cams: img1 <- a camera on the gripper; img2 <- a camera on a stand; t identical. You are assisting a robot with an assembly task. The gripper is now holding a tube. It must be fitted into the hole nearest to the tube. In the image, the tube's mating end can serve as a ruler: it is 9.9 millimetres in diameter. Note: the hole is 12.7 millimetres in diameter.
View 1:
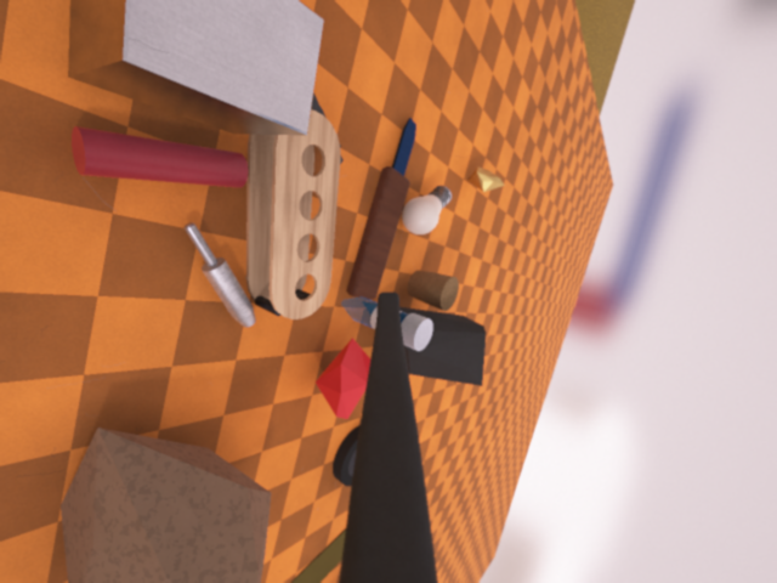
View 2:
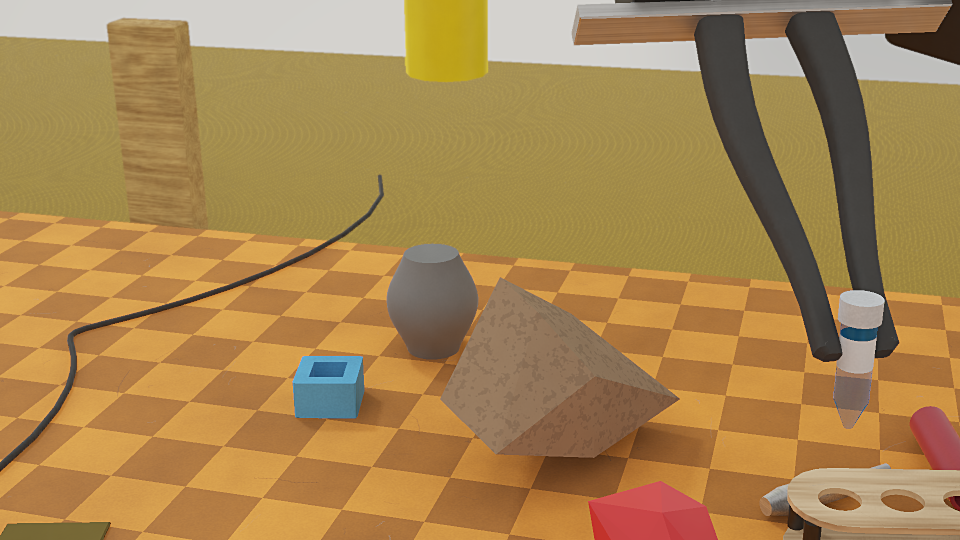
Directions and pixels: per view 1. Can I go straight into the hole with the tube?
Yes. It's lined up and straight, so guide it straight in.
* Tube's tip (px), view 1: (343, 302)
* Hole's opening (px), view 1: (306, 287)
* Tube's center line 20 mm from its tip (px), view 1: (379, 317)
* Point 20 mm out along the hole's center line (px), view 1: (336, 299)
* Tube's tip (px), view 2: (847, 427)
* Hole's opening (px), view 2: (839, 499)
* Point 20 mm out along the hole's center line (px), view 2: (846, 439)
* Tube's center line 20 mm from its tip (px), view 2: (854, 364)
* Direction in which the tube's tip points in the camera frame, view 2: [0.01, 0.93, 0.37]
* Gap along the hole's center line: 24.1 mm
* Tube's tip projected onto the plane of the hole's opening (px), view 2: (839, 499)
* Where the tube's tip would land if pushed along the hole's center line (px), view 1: (306, 287)

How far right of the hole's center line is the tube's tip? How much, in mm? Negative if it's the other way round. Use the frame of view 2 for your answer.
0.0
